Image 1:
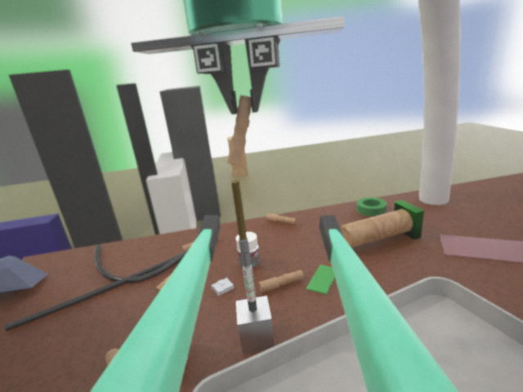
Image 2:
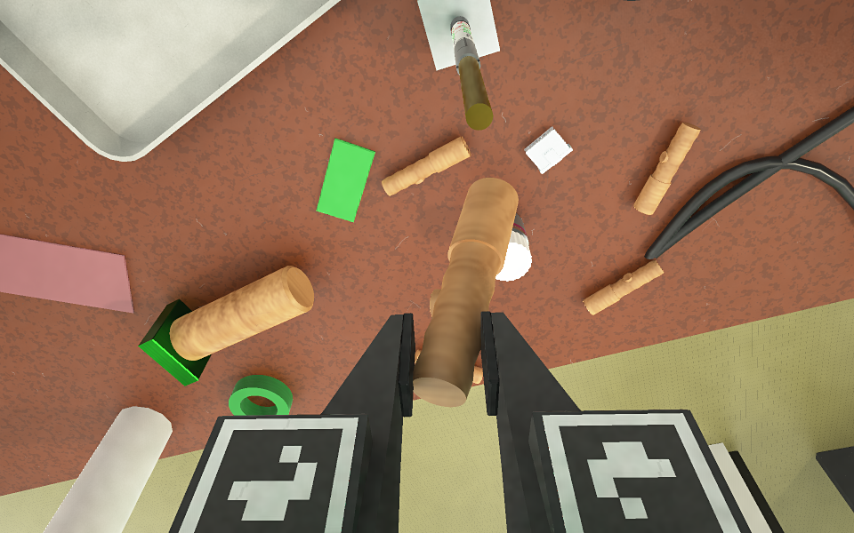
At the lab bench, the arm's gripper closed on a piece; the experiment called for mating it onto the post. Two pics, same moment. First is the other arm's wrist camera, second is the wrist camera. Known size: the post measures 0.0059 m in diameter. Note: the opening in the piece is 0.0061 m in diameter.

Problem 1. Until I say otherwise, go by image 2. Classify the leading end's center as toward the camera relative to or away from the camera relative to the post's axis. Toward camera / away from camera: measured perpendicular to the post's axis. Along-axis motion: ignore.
away
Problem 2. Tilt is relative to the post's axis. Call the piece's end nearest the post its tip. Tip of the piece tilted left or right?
Right
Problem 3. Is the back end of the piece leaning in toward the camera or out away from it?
away
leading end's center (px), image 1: (234, 164)
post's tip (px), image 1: (235, 181)
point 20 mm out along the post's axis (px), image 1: (231, 153)
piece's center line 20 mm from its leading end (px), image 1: (239, 137)
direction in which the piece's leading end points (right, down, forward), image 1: [-0.19, 0.97, 0.17]
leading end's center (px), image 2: (493, 197)
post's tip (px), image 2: (479, 117)
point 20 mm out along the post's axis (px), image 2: (487, 151)
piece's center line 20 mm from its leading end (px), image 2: (474, 263)
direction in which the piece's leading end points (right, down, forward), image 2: [0.26, -0.74, 0.62]
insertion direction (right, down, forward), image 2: [0.02, -0.57, 0.82]
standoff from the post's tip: 8 mm
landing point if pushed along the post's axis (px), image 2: (489, 181)
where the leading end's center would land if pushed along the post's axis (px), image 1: (235, 174)
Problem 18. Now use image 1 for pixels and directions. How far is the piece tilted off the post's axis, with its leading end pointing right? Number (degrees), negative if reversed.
-17.9
